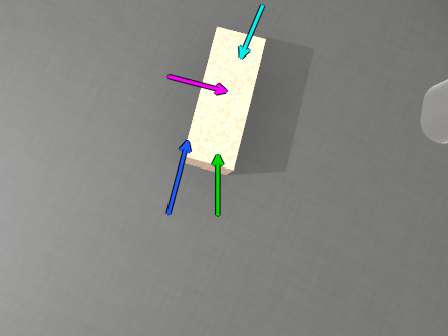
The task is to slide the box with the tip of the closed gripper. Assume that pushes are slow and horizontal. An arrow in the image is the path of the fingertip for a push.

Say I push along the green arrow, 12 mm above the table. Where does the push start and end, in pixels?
From (217, 214) to (217, 156)

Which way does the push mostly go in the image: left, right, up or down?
up

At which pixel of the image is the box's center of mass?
(221, 103)

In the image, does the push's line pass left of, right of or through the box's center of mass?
Through it

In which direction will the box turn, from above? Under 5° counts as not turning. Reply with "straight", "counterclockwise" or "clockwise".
straight
